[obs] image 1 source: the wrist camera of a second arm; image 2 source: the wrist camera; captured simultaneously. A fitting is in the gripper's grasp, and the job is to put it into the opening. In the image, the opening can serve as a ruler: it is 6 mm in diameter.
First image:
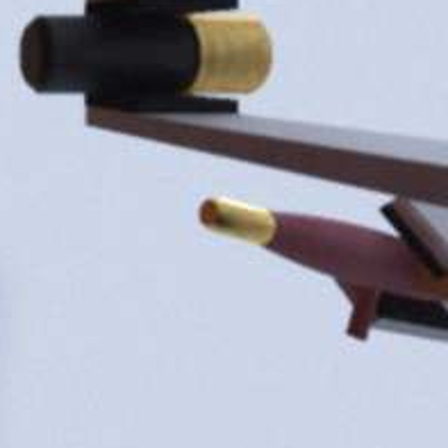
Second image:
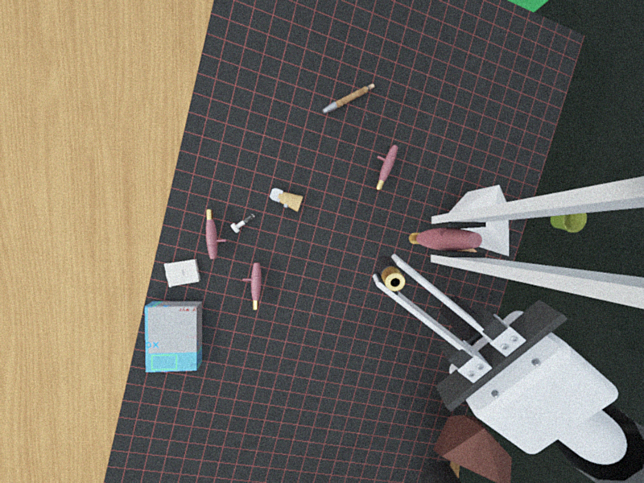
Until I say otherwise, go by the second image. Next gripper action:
Tilt the fitting's rear end 7° left and 15° toward the bottom of the picture, pivoting on its tip. Move the fitting 7.2 mm left and 28.1 mm toward the bottom of the picture. Then guide it straight in.
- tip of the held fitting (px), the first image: [208, 212]
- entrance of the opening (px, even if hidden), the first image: [247, 54]
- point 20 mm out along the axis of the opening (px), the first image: [379, 54]
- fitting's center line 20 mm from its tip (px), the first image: [316, 242]
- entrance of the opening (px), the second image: [395, 282]
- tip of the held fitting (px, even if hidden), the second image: [413, 238]
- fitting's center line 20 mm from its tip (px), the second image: [432, 238]
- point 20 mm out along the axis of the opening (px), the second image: [405, 299]
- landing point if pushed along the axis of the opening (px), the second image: [412, 237]
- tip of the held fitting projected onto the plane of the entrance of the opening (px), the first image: [198, 212]
